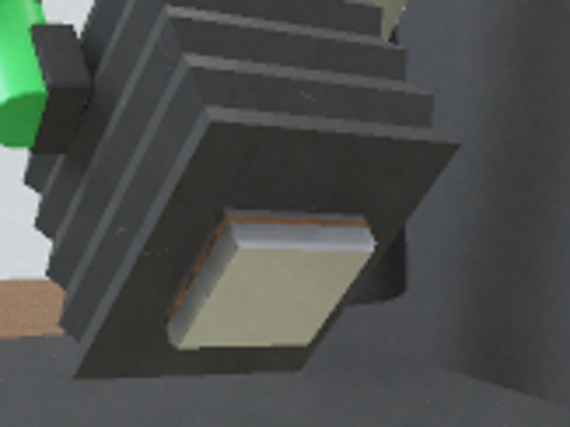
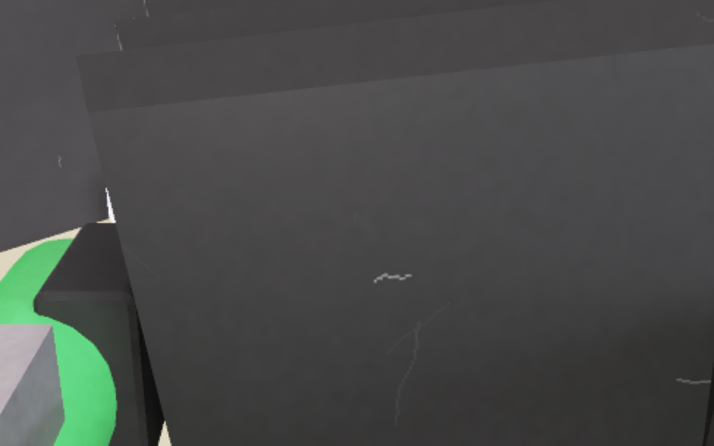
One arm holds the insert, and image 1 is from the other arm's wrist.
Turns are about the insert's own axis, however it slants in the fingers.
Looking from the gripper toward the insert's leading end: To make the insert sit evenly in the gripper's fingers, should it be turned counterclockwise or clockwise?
Clockwise
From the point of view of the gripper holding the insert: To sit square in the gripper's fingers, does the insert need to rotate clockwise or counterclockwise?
Clockwise
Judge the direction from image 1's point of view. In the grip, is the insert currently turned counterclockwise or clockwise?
Clockwise
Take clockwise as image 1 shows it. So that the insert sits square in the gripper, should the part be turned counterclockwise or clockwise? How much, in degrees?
Counterclockwise, 6.9°
